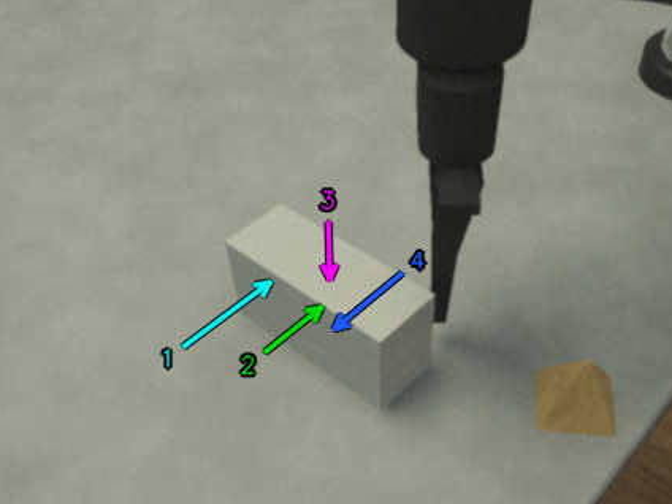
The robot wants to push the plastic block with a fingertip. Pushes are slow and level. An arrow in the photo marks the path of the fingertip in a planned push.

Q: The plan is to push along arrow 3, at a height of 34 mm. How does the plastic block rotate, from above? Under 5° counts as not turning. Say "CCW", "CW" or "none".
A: CCW
